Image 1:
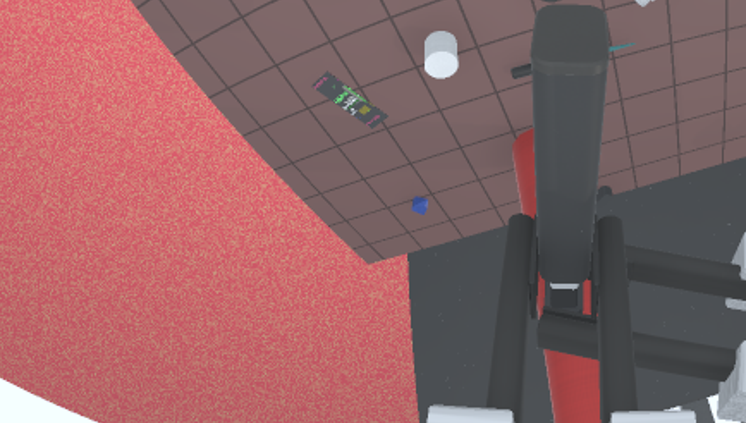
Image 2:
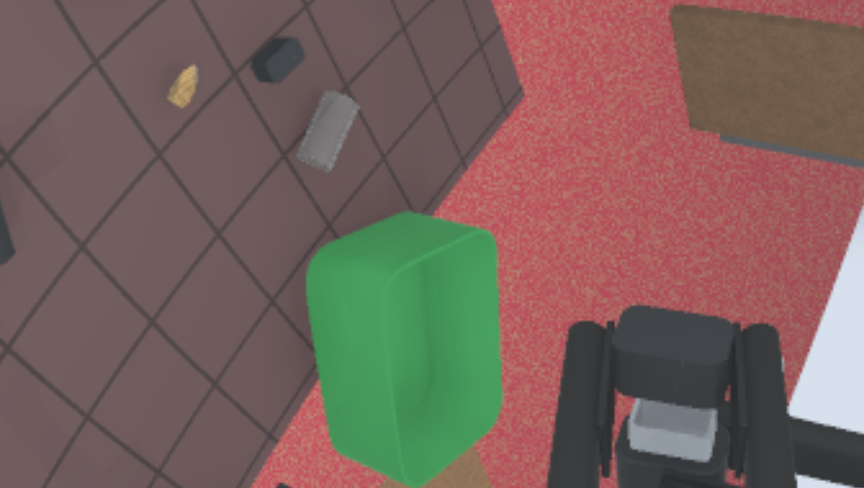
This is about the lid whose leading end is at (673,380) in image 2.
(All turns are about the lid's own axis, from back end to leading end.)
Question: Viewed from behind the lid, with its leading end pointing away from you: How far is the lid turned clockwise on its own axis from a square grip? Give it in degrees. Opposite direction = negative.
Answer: +12
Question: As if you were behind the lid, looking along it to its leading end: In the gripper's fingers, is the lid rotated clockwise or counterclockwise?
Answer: clockwise
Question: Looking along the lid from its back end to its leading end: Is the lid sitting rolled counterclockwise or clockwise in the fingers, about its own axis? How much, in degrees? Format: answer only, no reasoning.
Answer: clockwise, 12°
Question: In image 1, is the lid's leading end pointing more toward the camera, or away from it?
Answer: toward
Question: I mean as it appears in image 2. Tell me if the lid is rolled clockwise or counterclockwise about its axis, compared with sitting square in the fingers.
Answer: clockwise
